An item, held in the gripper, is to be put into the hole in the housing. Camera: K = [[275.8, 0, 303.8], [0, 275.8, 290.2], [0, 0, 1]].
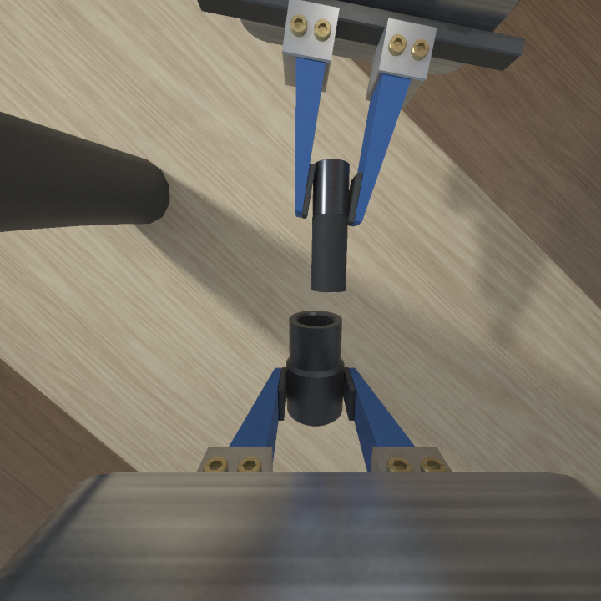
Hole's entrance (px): [315, 318]
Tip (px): [328, 290]
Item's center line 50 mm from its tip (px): [331, 164]
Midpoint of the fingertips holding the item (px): [326, 220]
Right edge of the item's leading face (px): [345, 291]
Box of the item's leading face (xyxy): [311, 289, 345, 292]
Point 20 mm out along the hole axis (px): [316, 272]
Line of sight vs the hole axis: 70°
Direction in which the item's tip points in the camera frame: [-0.02, 0.99, 0.11]
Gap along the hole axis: 12.4 mm
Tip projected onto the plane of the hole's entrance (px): [327, 319]
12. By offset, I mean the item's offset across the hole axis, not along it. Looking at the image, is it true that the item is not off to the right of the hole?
No
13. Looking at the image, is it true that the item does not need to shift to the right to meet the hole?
Yes
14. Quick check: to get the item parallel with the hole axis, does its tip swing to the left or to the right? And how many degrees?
0°
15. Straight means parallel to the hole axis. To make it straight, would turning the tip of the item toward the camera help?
No
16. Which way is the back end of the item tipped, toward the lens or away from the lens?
Away from the lens
